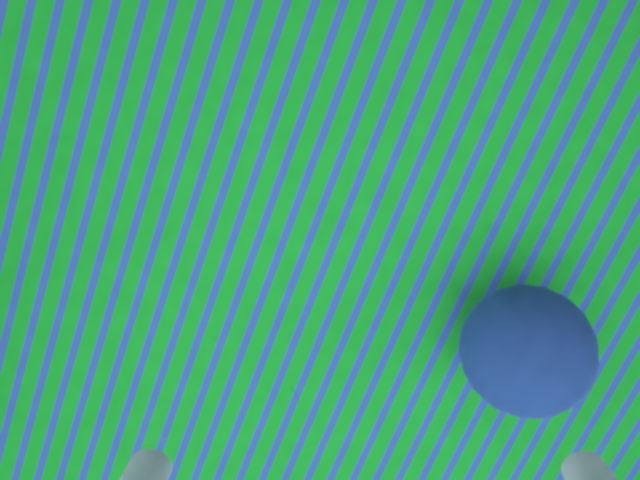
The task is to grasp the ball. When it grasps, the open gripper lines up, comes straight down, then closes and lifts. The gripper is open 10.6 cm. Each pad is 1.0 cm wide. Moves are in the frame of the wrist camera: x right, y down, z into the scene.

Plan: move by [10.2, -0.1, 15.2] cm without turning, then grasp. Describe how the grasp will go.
It's held firmly, and lifts cleanly.
